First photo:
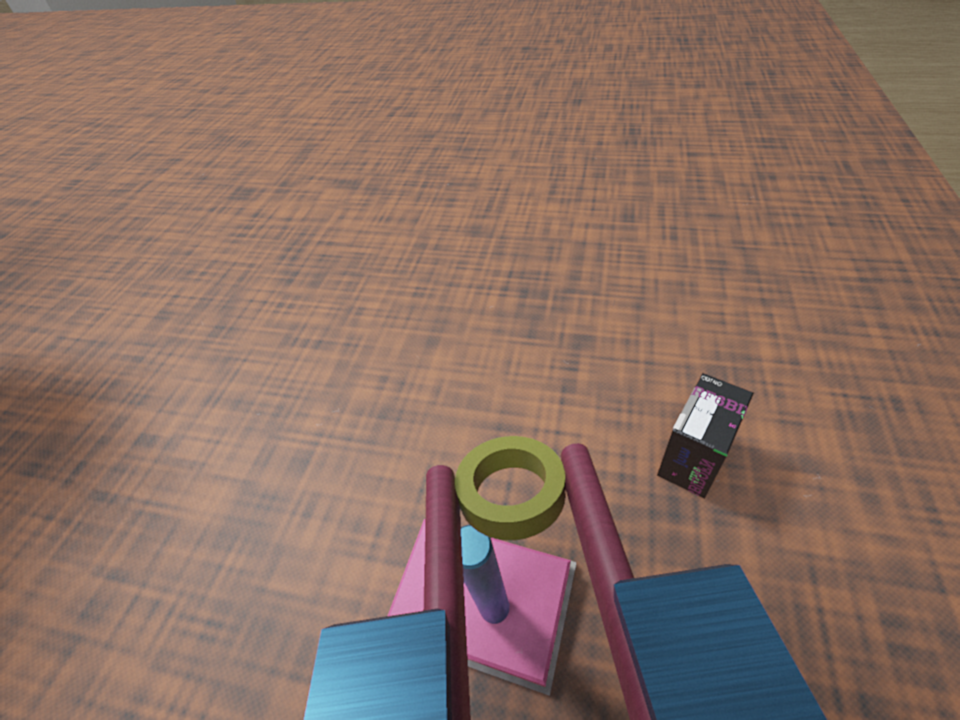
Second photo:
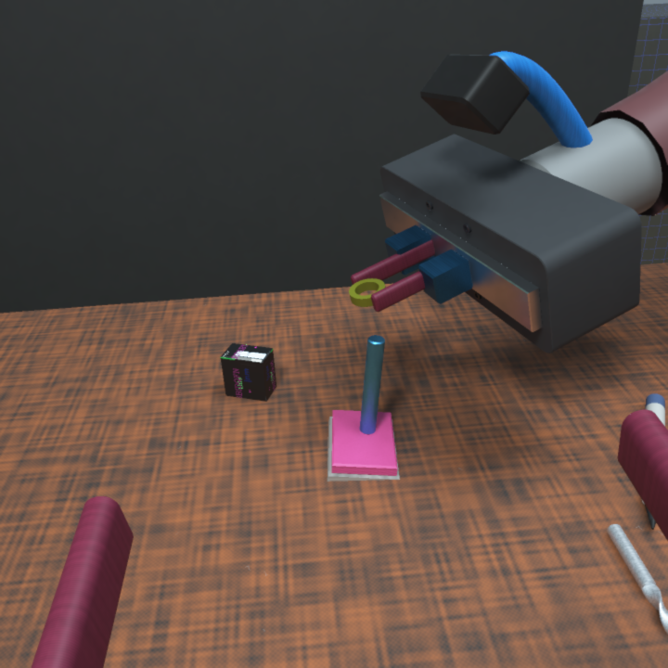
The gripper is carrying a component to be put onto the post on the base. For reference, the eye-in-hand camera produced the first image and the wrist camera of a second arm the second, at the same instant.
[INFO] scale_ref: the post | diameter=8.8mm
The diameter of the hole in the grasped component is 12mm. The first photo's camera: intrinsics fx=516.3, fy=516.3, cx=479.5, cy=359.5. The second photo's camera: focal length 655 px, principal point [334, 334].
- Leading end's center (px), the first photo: [512, 495]

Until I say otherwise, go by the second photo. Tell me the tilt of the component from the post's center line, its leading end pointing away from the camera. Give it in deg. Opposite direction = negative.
8

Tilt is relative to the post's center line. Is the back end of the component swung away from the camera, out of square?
No

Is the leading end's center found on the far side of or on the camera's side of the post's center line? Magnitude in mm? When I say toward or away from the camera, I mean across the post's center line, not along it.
Far side, 7.8 mm

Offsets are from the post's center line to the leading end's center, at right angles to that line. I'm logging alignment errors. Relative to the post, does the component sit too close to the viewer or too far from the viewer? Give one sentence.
It sits too far from the viewer.
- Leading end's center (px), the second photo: [368, 296]

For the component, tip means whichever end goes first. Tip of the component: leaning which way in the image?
Right

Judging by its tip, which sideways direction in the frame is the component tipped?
Right
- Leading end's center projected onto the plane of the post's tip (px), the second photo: [365, 330]
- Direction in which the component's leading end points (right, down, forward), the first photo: [0.13, 0.80, 0.59]
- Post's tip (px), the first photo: [470, 545]
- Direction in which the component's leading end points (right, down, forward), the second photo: [0.21, 0.79, 0.57]
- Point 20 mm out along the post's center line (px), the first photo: [455, 507]

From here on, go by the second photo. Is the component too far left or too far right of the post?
left

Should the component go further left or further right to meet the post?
right
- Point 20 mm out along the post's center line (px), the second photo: [380, 302]
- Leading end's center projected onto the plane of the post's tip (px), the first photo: [517, 531]
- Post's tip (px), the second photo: [376, 338]
